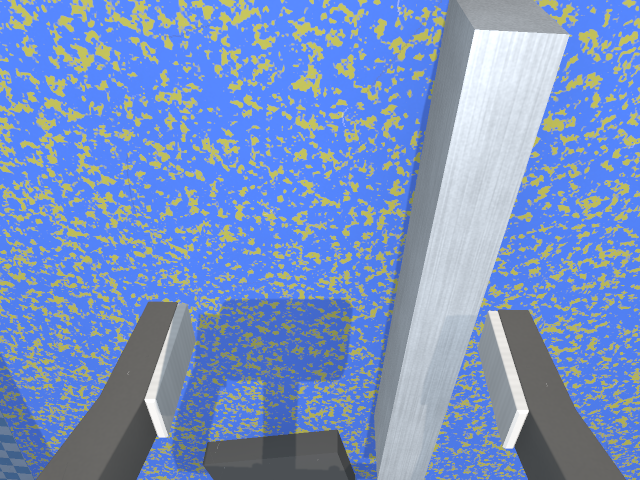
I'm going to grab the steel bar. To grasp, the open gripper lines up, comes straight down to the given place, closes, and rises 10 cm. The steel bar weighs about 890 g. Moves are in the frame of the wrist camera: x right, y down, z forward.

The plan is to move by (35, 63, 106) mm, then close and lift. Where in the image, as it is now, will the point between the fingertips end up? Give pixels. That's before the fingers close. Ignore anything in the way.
(405, 426)

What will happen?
It swings in the fingers, since they grip too far from its center of mass.
